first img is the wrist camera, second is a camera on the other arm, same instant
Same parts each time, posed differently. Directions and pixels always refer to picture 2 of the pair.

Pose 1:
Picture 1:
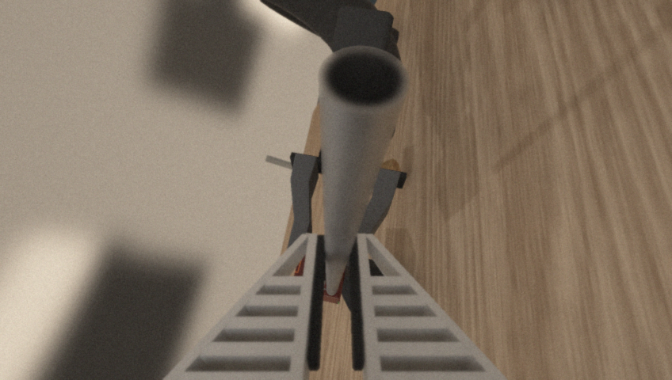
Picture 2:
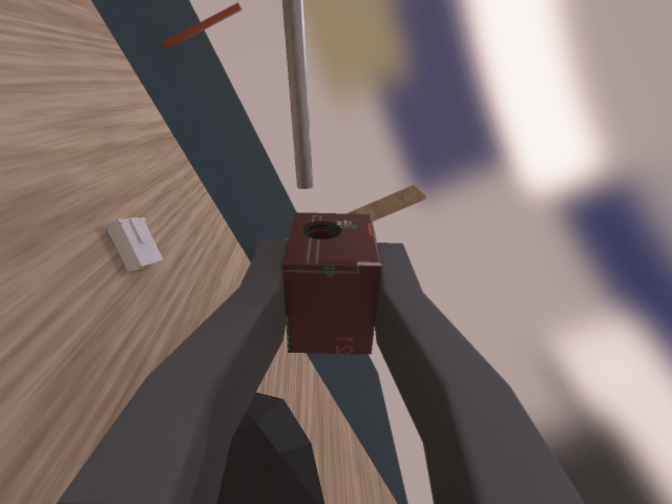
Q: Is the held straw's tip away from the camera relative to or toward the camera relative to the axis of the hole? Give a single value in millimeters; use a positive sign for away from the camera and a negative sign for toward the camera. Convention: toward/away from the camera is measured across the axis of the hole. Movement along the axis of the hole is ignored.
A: 12.2
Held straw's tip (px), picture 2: [305, 186]
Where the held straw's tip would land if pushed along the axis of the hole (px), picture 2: [305, 214]
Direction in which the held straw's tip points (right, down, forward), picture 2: [0.02, 0.87, 0.48]

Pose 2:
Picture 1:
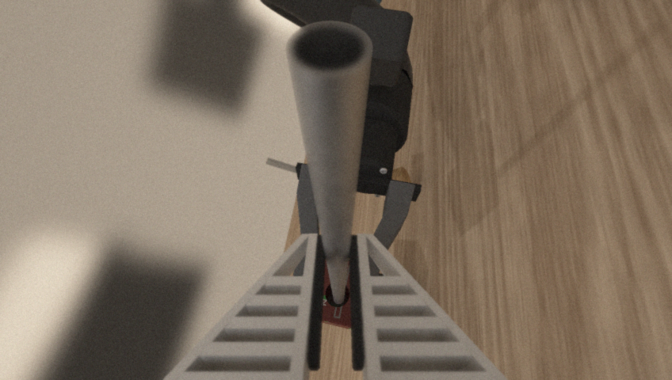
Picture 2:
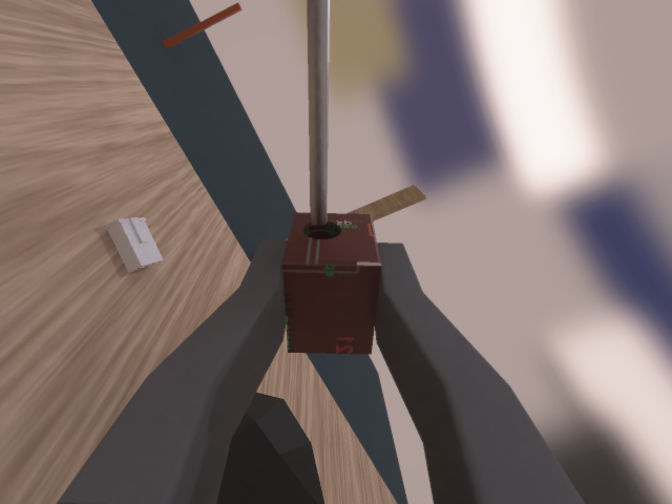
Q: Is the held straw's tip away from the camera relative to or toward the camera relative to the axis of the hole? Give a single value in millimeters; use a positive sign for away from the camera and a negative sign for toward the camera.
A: 2.2
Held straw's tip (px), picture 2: [318, 221]
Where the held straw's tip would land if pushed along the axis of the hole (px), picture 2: [318, 226]
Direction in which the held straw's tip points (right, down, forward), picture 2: [-0.02, 0.86, 0.51]

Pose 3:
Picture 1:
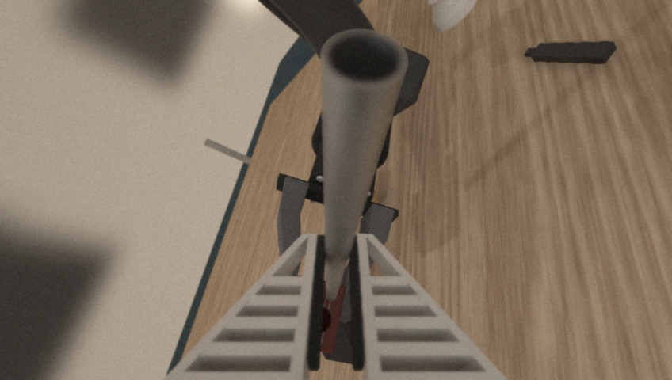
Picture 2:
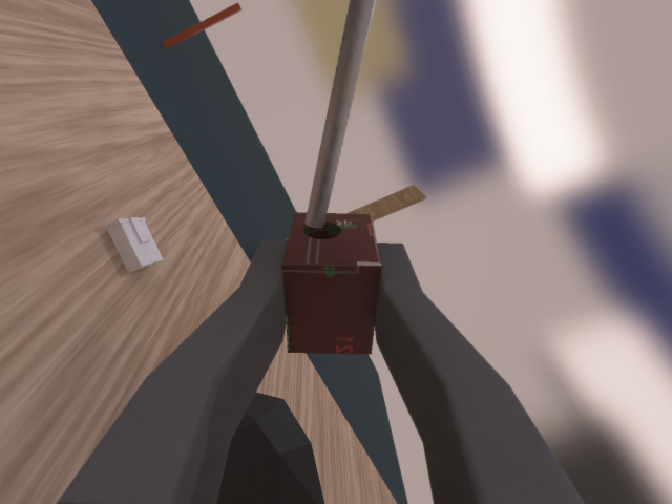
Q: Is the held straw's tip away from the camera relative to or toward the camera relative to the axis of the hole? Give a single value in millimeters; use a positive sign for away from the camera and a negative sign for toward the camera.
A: -11.5
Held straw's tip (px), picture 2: [314, 224]
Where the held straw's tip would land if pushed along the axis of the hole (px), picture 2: [314, 247]
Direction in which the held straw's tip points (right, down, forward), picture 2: [-0.22, 0.86, 0.47]

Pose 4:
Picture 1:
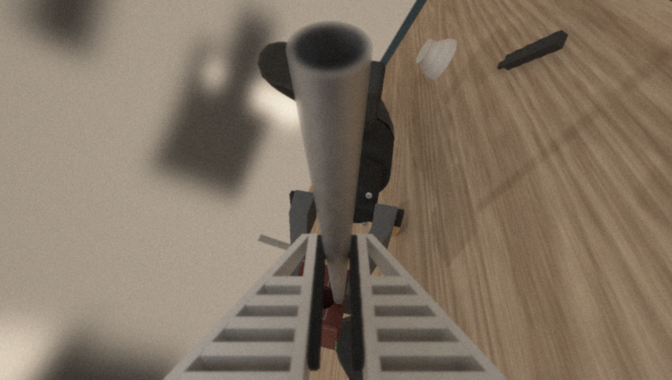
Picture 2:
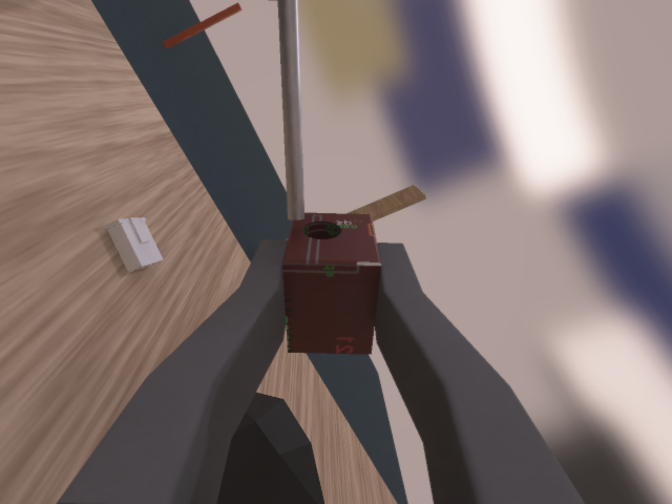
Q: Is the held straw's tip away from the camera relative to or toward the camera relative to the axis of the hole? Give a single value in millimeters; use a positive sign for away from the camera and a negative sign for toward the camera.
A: 1.2
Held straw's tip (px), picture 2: [296, 218]
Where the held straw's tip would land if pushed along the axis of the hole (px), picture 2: [296, 228]
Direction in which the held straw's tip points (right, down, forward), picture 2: [0.01, 0.97, 0.24]

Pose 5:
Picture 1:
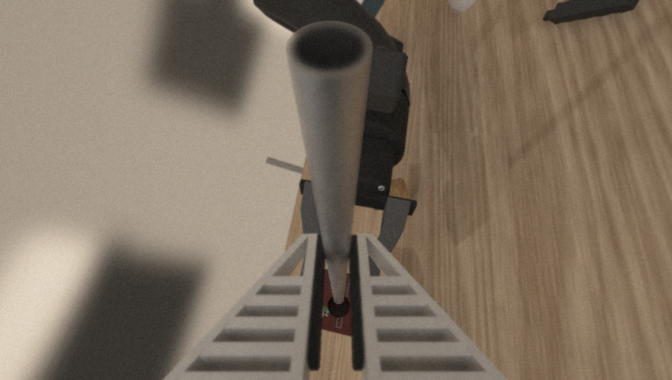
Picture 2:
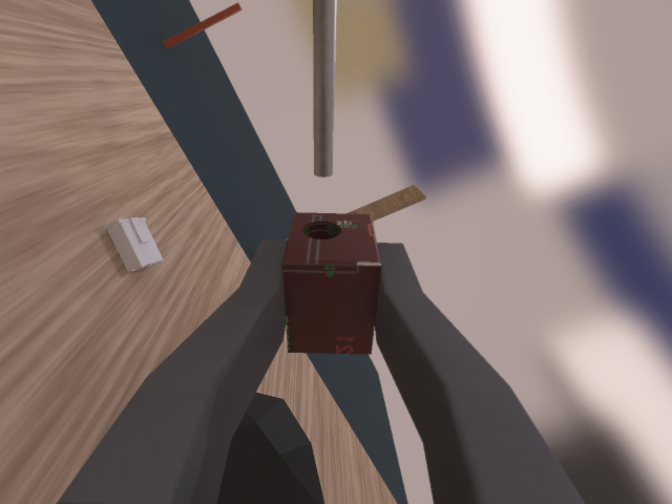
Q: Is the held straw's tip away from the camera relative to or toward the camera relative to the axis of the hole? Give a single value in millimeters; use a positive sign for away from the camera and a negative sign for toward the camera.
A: -1.8
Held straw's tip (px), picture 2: [323, 174]
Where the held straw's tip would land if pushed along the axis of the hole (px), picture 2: [322, 232]
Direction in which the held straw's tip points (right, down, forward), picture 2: [-0.03, 0.86, 0.52]

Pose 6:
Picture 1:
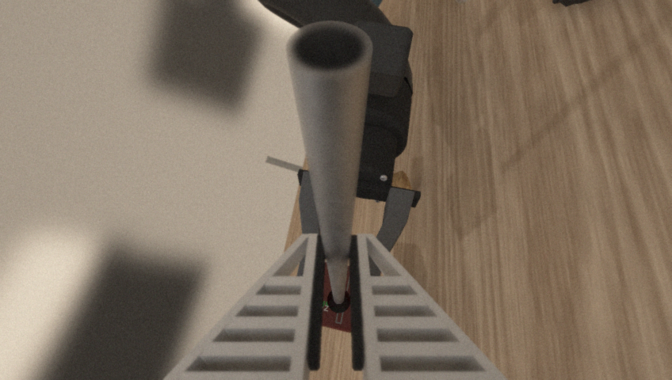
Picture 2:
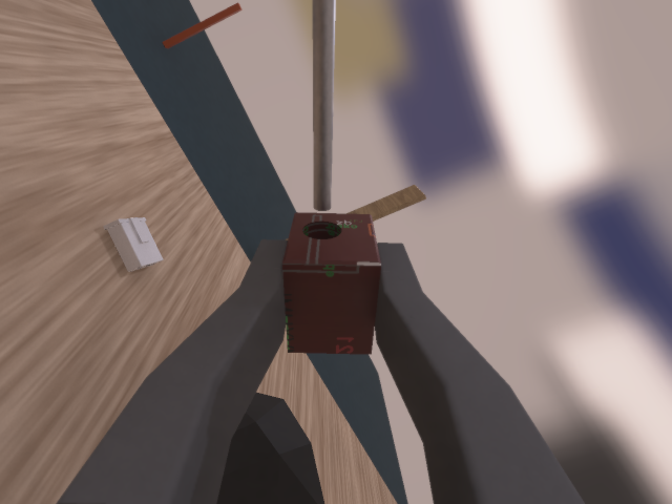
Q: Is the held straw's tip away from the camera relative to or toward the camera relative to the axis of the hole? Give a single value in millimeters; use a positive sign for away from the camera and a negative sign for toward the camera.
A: 0.0
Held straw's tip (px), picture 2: [322, 207]
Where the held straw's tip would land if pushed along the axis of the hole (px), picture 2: [322, 229]
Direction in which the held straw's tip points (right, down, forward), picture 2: [-0.03, 0.86, 0.52]
